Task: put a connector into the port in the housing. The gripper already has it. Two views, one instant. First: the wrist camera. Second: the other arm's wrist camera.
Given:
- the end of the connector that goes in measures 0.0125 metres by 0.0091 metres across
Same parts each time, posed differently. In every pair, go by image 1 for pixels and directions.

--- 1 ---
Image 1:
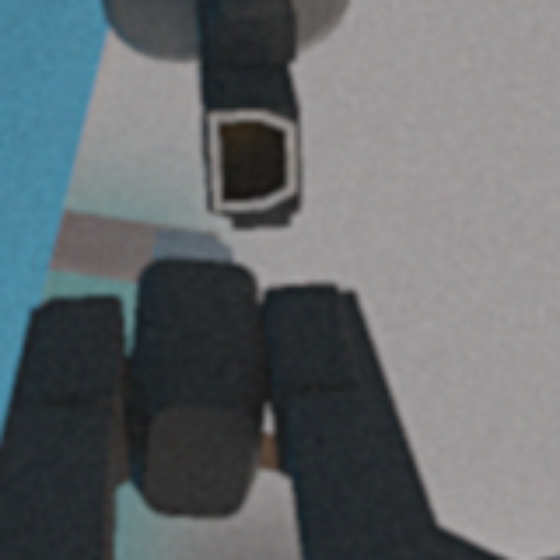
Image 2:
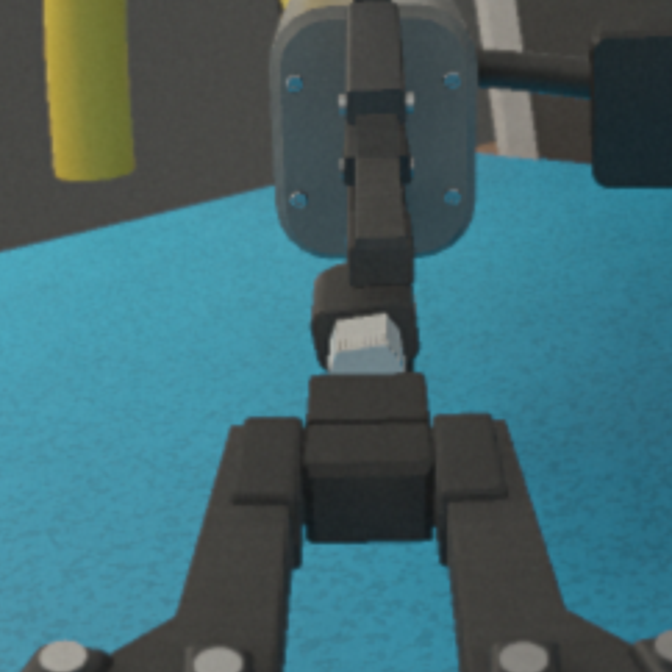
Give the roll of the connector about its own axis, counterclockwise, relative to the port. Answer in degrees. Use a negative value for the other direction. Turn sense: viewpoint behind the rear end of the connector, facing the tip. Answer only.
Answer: -8.3

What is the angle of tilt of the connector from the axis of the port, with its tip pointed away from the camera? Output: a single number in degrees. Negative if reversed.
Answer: 0.0

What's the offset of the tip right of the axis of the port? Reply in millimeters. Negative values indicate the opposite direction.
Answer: -9

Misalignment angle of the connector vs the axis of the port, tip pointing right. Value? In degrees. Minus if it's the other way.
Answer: 0.1
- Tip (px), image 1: [190, 275]
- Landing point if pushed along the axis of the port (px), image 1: [185, 167]

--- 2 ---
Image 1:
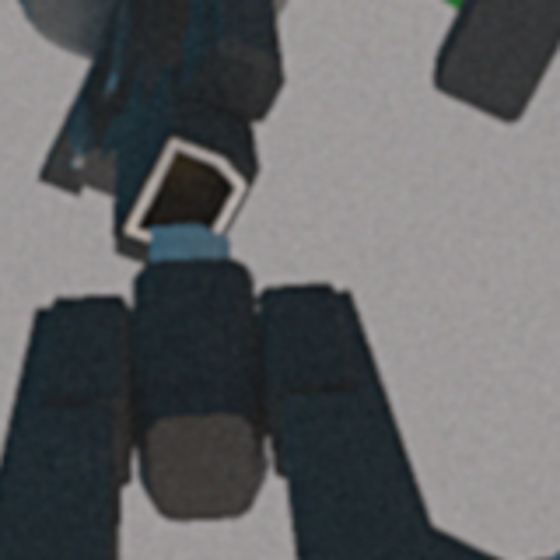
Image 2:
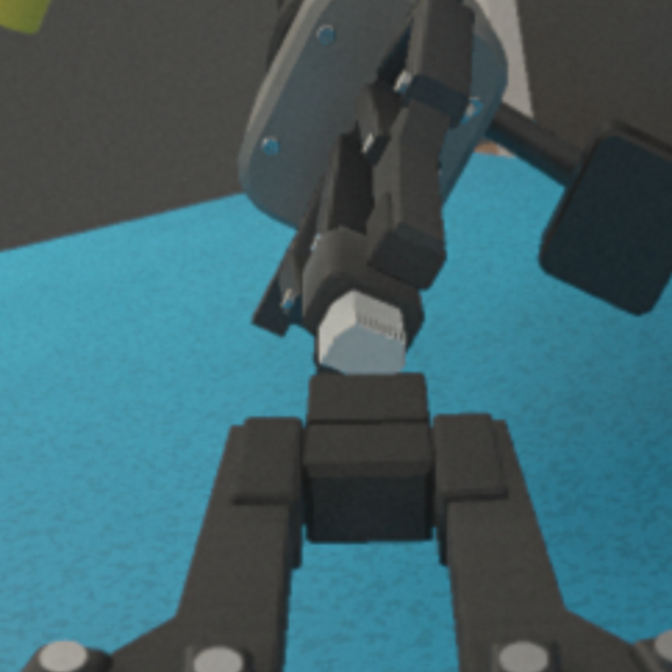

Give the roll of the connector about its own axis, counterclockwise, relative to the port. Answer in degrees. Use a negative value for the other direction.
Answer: 27.7

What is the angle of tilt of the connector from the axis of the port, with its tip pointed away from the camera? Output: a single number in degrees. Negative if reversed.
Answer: -2.6

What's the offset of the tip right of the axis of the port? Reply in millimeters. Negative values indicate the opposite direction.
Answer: 0

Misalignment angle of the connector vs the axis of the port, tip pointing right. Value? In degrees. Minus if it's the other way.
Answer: 0.1

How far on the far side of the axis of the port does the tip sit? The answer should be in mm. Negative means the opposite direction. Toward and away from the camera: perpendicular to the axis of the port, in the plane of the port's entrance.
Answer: 0
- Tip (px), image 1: [192, 268]
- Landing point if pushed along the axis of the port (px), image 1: [189, 201]
